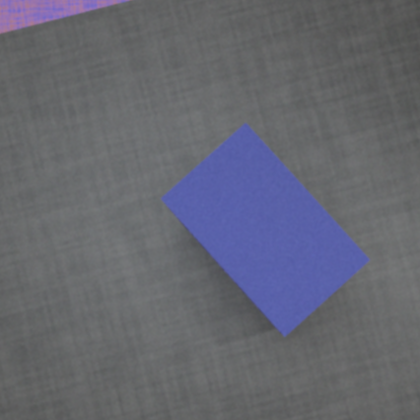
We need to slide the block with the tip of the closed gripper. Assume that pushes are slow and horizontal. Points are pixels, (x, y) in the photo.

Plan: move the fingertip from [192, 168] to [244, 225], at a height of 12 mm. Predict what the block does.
It slides along with almost no turn.
